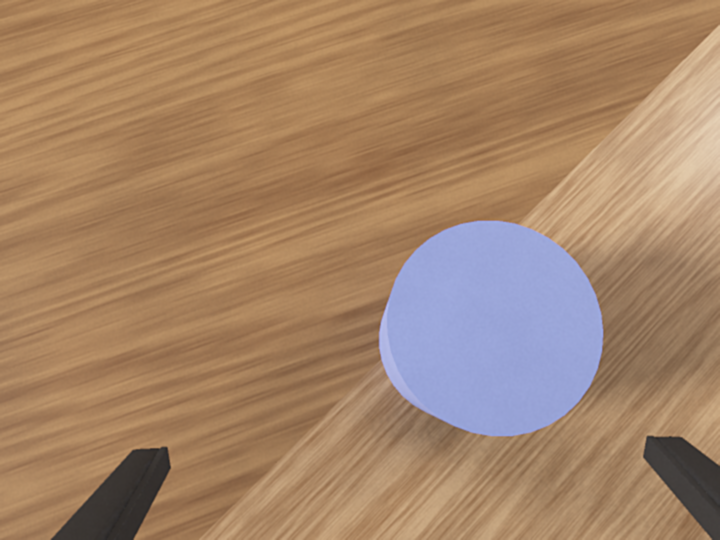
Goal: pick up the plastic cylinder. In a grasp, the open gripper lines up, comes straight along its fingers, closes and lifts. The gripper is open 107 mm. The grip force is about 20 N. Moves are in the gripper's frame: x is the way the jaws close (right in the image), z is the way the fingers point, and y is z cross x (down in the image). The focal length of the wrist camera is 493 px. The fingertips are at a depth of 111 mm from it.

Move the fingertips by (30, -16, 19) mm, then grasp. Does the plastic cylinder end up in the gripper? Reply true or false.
true

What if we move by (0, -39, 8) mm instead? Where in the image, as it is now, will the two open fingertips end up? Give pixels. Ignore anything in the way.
(159, 280) and (650, 269)

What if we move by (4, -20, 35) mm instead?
(219, 315) and (599, 306)

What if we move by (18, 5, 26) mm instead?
(269, 407) and (652, 398)
